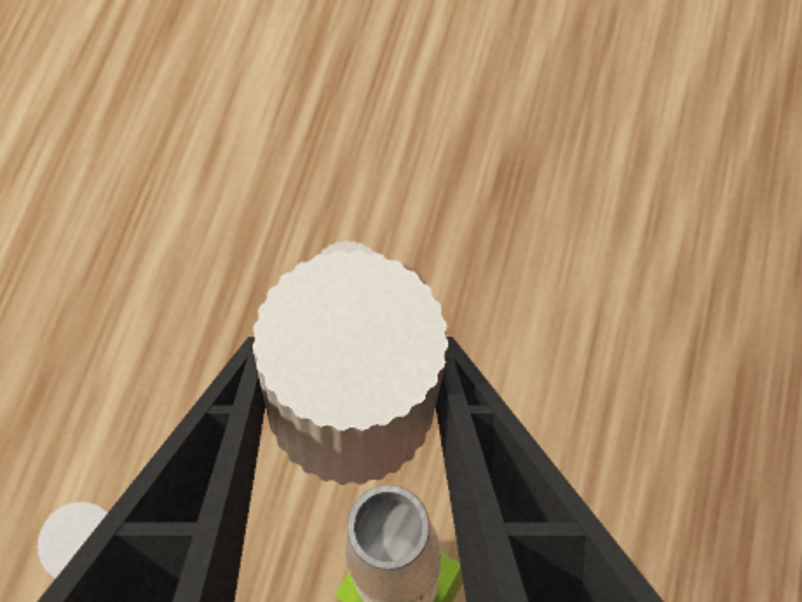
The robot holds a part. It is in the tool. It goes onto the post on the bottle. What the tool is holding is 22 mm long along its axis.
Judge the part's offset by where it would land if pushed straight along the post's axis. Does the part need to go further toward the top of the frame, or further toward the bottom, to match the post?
Further toward the bottom

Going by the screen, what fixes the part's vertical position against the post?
Bring it lower

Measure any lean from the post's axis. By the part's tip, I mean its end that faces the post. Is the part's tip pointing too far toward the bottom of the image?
Yes

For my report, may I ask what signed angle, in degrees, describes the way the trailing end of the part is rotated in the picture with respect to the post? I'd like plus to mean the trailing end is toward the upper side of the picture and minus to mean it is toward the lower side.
+4°

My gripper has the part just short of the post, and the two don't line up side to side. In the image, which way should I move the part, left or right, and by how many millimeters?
Right, 2 mm

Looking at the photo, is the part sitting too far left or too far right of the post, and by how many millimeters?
Too far left, 2 mm

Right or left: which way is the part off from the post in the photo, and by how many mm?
Left, 2 mm

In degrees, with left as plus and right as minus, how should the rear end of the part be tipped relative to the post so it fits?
+4°

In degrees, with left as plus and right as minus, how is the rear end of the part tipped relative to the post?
-4°

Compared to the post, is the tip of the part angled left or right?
Left.
